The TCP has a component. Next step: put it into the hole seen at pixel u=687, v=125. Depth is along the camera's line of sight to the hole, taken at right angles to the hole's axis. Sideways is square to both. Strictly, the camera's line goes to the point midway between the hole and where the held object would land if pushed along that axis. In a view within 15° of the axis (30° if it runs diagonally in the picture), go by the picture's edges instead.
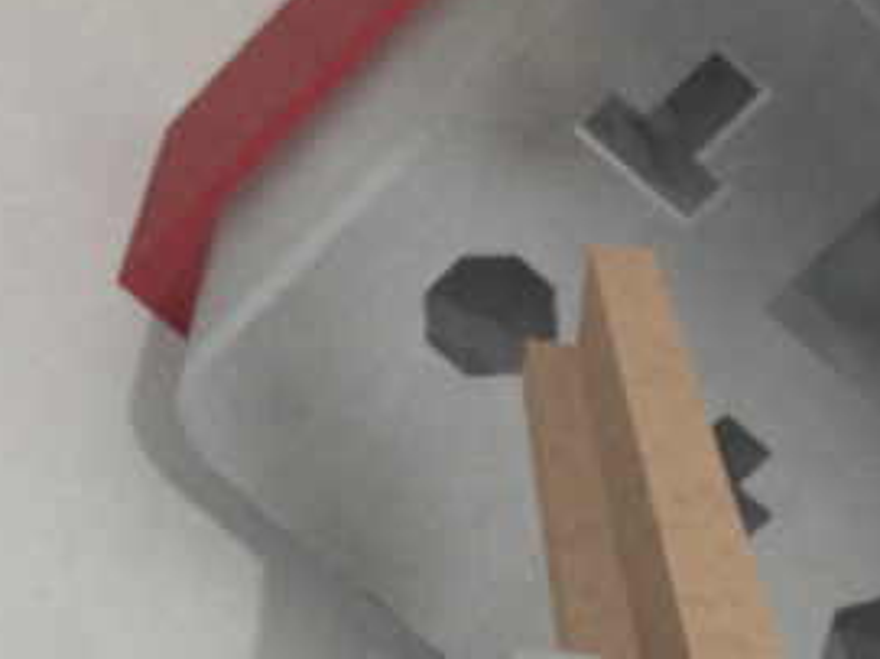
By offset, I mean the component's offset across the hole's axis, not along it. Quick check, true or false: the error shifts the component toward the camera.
False
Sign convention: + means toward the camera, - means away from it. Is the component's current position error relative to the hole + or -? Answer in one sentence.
The error is -.
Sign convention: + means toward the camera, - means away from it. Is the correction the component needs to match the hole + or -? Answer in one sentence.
The correction is +.
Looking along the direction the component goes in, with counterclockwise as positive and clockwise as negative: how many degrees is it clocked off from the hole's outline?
36°
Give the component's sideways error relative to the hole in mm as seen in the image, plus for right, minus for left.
-13.5 mm
